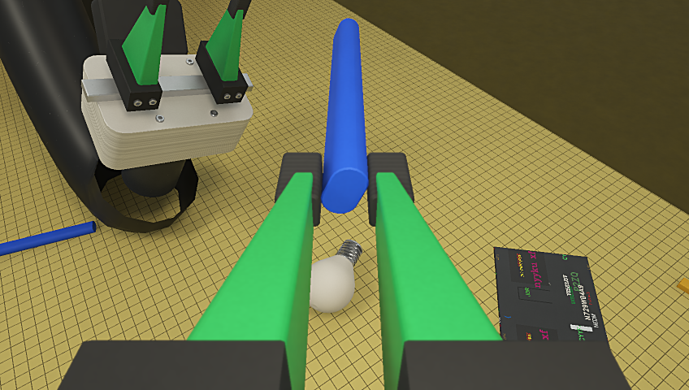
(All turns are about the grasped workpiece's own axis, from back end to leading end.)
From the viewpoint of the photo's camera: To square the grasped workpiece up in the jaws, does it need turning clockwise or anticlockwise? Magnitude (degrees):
24° anticlockwise
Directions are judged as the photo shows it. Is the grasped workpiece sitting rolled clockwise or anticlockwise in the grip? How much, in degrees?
24° clockwise
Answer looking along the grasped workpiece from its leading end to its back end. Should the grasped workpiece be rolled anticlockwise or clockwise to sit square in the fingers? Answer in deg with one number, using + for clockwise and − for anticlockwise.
24
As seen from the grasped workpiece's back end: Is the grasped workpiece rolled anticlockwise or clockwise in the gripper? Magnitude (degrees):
24° clockwise
